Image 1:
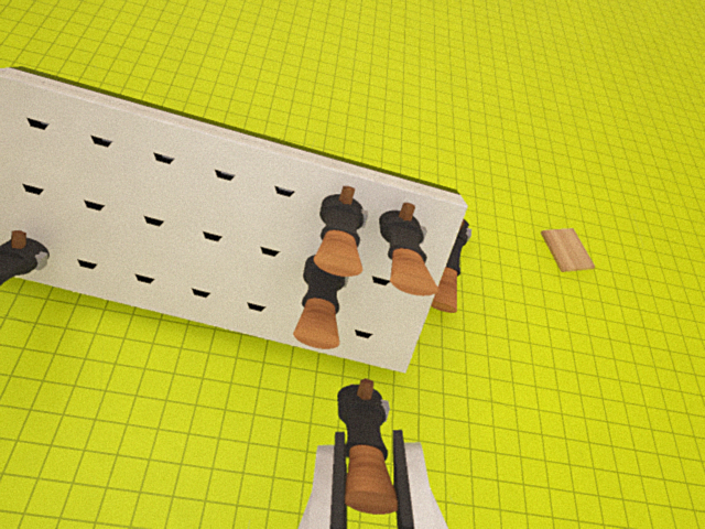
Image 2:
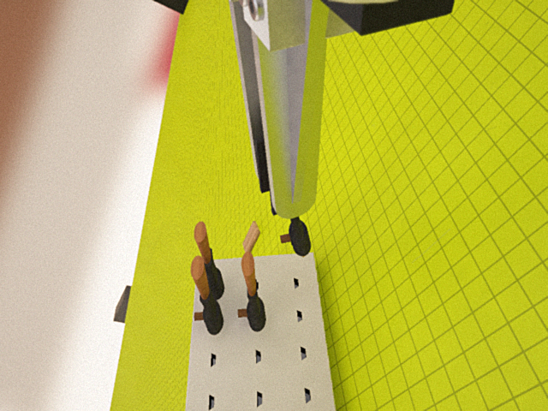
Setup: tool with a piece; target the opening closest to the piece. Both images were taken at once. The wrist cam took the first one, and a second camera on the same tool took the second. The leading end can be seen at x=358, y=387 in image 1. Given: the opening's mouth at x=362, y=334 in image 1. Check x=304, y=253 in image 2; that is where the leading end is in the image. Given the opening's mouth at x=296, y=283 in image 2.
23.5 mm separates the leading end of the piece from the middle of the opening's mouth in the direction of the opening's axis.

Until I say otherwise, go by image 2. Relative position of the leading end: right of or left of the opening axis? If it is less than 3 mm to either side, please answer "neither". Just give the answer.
right
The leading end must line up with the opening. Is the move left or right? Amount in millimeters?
3.7 mm left
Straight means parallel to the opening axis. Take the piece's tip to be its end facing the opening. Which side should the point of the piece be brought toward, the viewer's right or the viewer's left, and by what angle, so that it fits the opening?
The viewer's left, 9°
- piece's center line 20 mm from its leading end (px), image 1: x=363, y=424
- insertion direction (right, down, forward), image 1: [0.00, -0.38, 0.93]
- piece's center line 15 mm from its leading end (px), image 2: x=298, y=232
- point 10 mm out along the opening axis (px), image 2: x=295, y=271
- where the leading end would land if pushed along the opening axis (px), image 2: x=304, y=283
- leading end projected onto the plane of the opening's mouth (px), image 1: x=358, y=344
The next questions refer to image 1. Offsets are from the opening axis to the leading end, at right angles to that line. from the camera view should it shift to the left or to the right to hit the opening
to the right
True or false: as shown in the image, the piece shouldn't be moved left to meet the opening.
True
